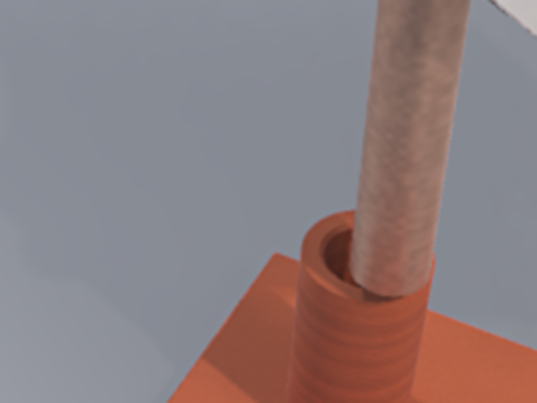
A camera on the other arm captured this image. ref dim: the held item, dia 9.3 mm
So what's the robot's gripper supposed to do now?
Shift the held item 0.3 cm to the left and 0.5 cm away from the viewer. Then push it straight in.
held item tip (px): (389, 271)
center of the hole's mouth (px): (367, 254)
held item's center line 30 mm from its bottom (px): (416, 57)
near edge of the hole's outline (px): (363, 284)
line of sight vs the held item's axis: 48.0°
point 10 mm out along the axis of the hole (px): (376, 191)
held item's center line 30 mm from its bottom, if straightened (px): (422, 62)
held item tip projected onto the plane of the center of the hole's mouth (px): (386, 287)
